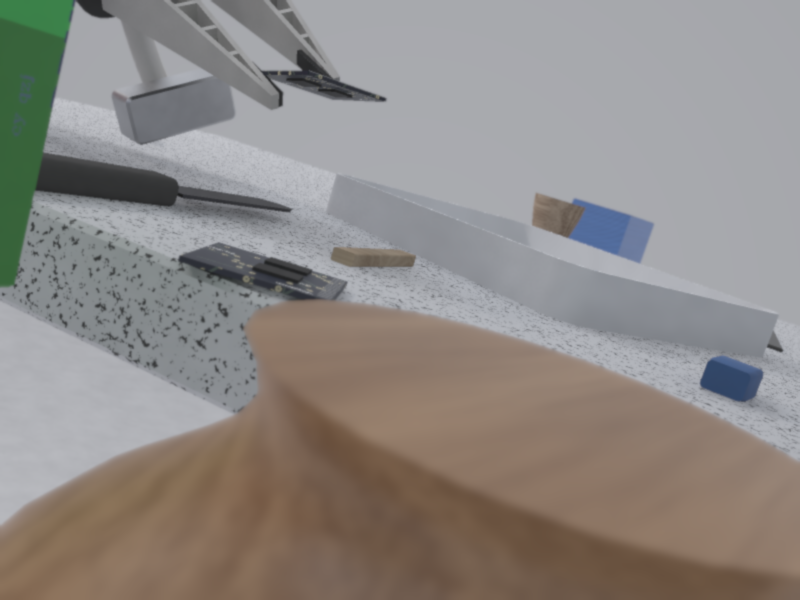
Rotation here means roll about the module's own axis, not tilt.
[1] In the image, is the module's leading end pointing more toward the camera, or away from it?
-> toward
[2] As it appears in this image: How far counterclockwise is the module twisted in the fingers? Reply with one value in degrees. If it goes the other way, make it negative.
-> -29
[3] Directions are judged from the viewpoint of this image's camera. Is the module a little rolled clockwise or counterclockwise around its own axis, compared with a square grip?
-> clockwise
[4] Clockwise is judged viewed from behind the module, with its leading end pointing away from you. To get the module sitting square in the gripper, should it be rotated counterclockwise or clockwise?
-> clockwise
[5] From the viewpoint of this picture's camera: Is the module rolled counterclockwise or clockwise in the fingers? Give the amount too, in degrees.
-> clockwise, 29°
